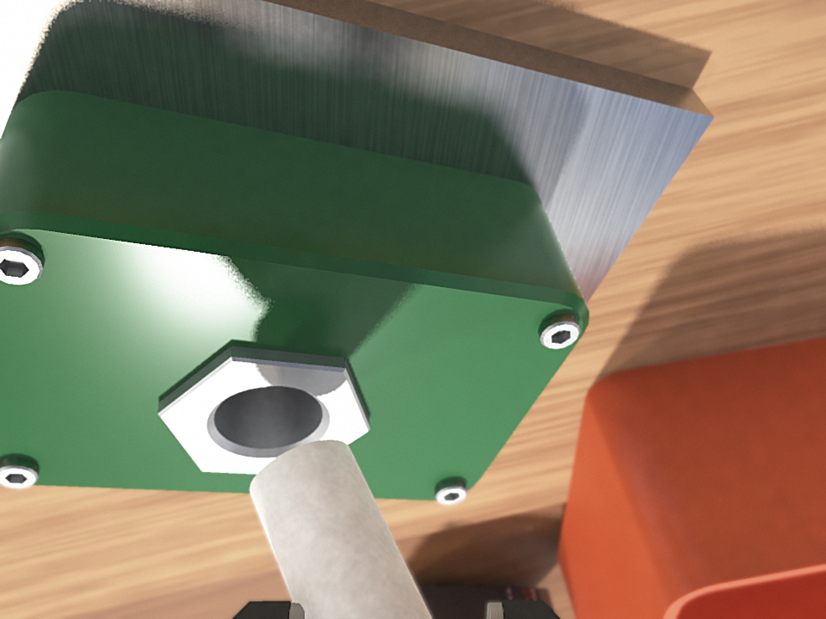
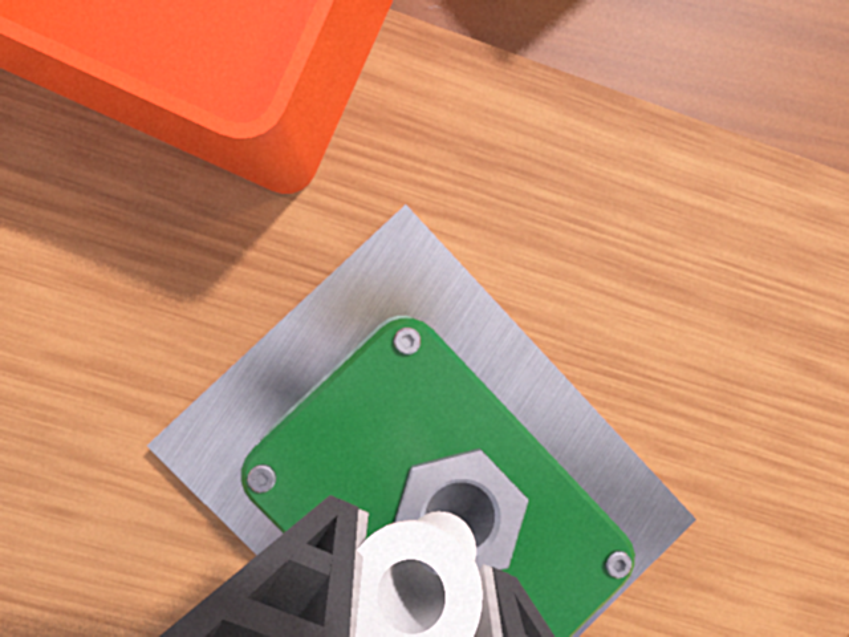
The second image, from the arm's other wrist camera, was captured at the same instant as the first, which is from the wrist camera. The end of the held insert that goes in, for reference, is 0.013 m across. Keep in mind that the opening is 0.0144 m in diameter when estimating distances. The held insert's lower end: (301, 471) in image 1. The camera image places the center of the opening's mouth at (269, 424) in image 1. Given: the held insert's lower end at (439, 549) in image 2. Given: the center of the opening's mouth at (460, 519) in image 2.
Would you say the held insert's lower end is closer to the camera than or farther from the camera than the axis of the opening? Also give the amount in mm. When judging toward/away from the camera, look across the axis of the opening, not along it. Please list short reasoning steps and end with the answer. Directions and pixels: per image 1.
Image 1: tip at (301, 471), opening at (269, 424)
Image 2: tip at (439, 549), opening at (460, 519)
Let g be the gap along the axis, d the offset away from image 1's camera, and s the offset to the right in image 1
s ≈ 3.7 mm
In image 1 it looks 5.9 mm out along the axis: 0.81 g + 0.58 d - 0.01 s = 5.9
In image 2 it looks 3.3 mm out along the axis: 0.38 g - 0.55 d - 0.75 s = 3.3
Solving: g = 10.2 mm, d = -4.0 mm
Answer: 4.0 mm closer
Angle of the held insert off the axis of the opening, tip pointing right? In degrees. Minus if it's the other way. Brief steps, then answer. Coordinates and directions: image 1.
Tip at (301, 471)
10 mm back along its center line: (333, 544)
If it were straight, that would be at (306, 547)
The difference has a component of 27.1 px right
At about 8.86 px/mm, that's 27.1 / 8.86 = 3.1 mm
Its tail end leans asin(3.1 / 10) = 18° that way, so its tip points left
Answer: -18
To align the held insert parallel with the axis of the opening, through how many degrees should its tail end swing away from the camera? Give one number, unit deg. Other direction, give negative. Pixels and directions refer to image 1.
-5
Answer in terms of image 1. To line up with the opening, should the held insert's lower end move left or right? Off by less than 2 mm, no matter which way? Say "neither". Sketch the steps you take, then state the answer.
Tip at (301, 471), opening at (269, 424)
Gap along the axis ≈ 10.3 mm
Pushed straight in, it lands at (296, 403)
Its miss has a component of 28.6 px right
Scale that way ≈ 7.67 px/mm
Offset = 28.6 / 7.67 = 3.7 mm
Answer: left
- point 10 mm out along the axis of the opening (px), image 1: (271, 489)
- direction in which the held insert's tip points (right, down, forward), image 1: [-0.44, -0.73, 0.53]
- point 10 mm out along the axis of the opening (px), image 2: (468, 539)
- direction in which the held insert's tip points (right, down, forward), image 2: [0.13, 0.22, 0.97]
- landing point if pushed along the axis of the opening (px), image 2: (434, 527)
